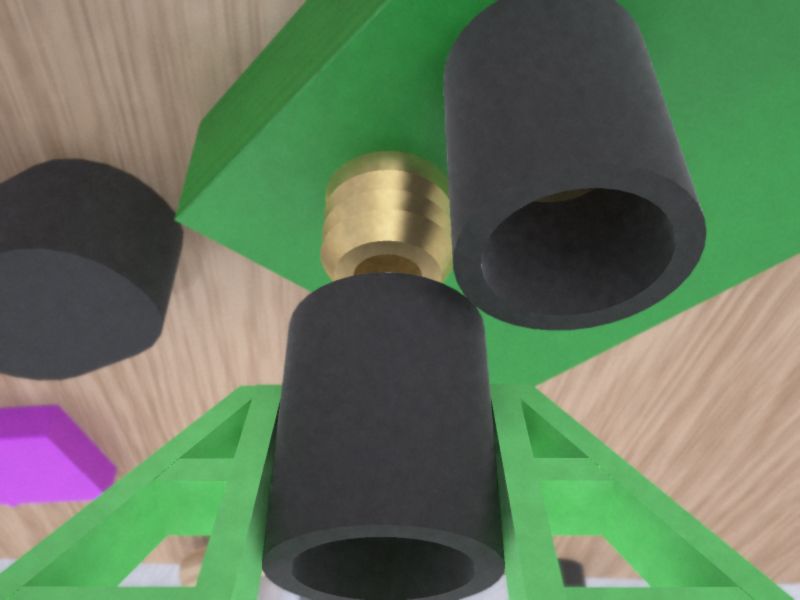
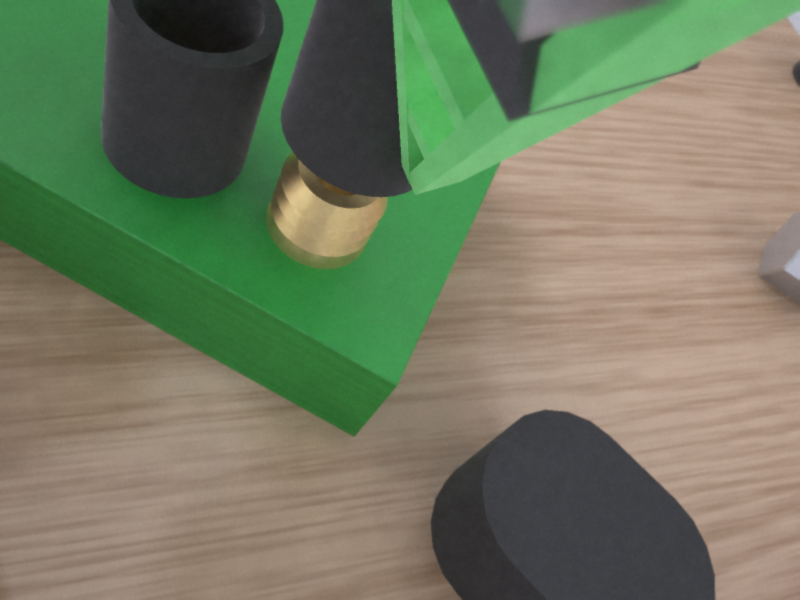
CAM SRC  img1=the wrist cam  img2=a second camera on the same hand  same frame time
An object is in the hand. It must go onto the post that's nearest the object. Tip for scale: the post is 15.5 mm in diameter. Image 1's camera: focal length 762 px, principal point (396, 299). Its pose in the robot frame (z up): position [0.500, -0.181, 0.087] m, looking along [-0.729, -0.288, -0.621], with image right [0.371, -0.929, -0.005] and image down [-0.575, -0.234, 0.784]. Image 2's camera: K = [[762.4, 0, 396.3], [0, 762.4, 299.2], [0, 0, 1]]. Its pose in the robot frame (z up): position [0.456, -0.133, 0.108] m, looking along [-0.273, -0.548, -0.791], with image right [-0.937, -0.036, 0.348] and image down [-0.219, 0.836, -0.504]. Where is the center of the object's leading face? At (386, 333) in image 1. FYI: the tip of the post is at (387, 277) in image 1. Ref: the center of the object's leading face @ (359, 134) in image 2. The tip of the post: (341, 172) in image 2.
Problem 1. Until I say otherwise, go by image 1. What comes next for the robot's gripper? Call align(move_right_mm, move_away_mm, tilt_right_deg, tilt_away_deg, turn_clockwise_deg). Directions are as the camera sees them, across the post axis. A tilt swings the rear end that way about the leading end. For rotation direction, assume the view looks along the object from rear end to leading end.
align(0.0, 0.0, 0, 0, 0)
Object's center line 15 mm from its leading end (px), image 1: (385, 463)
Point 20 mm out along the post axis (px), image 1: (385, 437)
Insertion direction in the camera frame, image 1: [0.01, -0.78, 0.62]
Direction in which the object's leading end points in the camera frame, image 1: [0.00, -0.78, 0.62]
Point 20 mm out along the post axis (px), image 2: (391, 62)
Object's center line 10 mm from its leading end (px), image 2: (385, 77)
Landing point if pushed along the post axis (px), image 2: (341, 172)
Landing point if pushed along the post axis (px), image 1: (387, 277)
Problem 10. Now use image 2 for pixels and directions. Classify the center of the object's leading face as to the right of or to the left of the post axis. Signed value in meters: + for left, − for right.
0.0000
